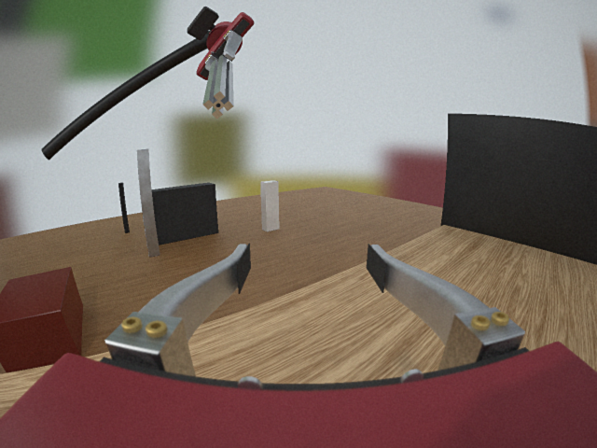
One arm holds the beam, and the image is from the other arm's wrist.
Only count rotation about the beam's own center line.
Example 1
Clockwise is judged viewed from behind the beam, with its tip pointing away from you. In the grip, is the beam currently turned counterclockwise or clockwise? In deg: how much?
Counterclockwise, 16°
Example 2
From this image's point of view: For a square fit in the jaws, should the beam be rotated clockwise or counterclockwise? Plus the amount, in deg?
Counterclockwise, 16°
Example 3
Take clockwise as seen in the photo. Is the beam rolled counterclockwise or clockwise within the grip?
Clockwise
